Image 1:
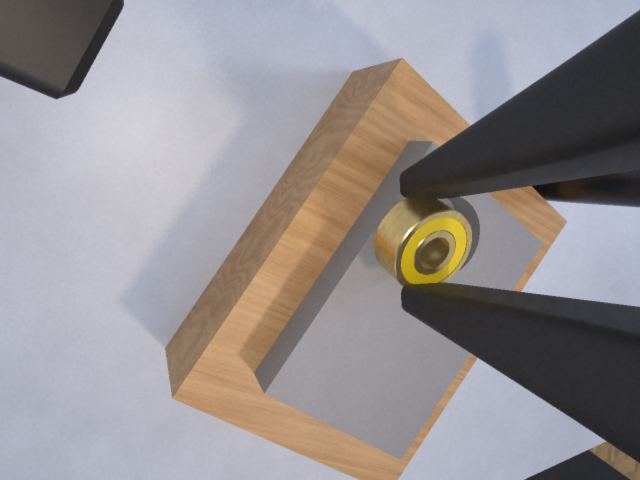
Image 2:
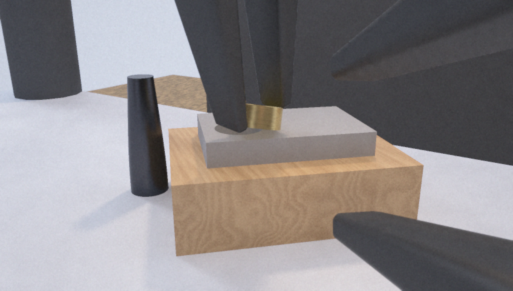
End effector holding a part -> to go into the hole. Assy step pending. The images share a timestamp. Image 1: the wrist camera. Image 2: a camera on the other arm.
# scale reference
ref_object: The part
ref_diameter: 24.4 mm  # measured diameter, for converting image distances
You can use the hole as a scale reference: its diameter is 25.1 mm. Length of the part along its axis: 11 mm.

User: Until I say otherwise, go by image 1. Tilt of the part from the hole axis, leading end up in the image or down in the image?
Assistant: up
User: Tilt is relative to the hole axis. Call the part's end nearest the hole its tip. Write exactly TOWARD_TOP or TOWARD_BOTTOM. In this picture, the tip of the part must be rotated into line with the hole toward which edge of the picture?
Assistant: TOWARD_BOTTOM
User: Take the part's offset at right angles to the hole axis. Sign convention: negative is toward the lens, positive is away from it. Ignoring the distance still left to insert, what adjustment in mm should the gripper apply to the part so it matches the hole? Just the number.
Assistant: 13.5
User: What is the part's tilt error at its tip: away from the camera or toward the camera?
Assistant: The tip is off by 9° toward the camera.
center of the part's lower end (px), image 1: (412, 235)
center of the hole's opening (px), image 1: (445, 236)
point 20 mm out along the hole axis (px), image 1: (491, 252)
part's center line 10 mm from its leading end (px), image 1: (433, 251)
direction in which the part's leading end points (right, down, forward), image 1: [-0.40, -0.44, 0.80]
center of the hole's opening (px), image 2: (238, 127)
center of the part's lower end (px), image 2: (255, 127)
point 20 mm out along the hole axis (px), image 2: (238, 89)
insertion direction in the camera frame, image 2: [0.00, 0.95, 0.31]
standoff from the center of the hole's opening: 3.3 mm
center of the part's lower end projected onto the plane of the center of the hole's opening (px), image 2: (255, 133)
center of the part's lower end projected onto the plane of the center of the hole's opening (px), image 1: (405, 233)
